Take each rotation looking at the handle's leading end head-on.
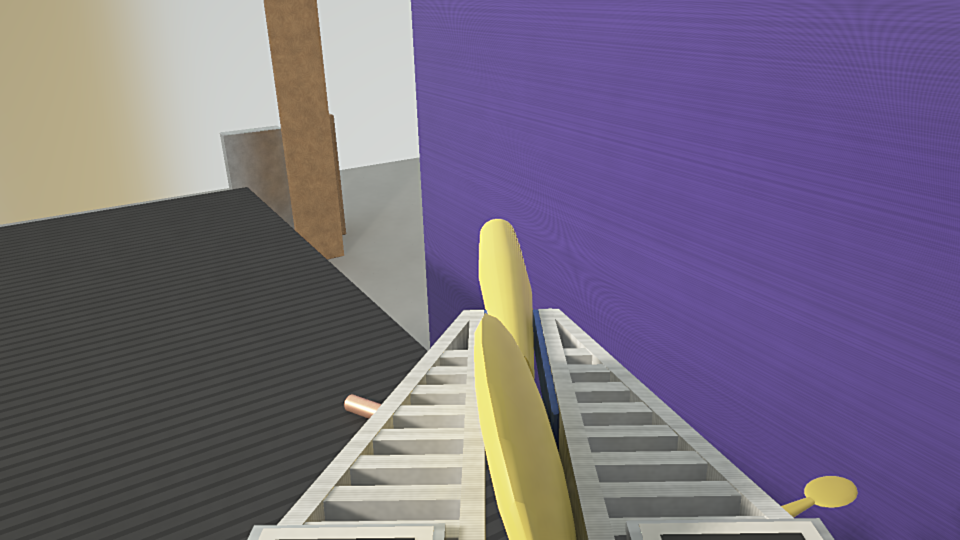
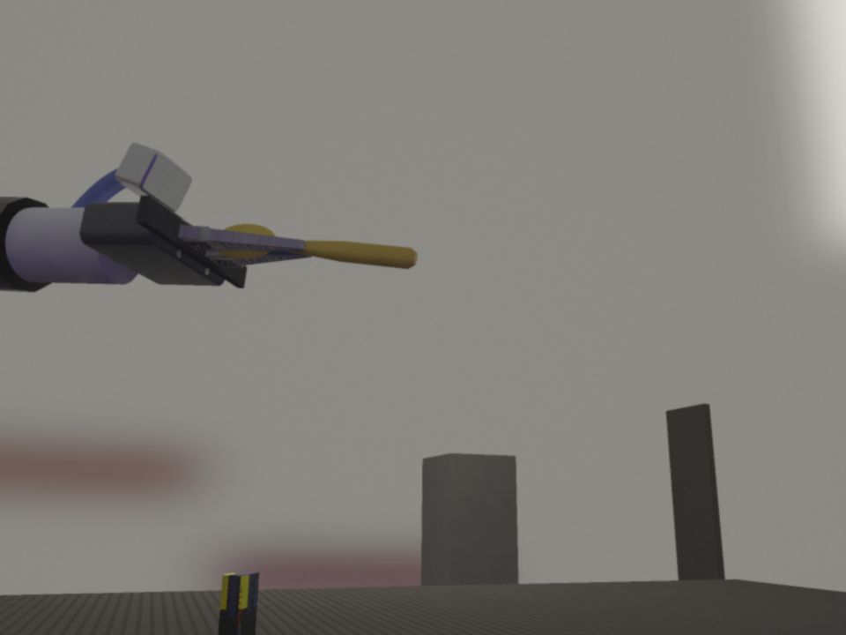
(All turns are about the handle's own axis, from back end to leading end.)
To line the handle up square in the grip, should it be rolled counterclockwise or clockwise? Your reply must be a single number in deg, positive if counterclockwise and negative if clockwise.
18
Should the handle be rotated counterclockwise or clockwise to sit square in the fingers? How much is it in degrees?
18° counterclockwise
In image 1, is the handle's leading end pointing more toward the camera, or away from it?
Away
